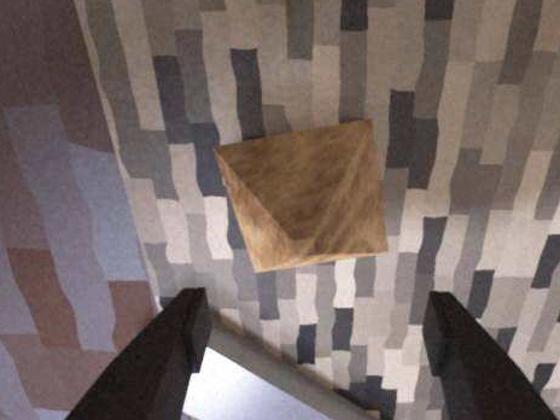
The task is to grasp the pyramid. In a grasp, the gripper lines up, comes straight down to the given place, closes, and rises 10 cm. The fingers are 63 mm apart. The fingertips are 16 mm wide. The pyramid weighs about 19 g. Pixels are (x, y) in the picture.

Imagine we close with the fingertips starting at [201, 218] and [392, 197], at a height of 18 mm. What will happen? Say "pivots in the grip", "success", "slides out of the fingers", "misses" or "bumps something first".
slides out of the fingers
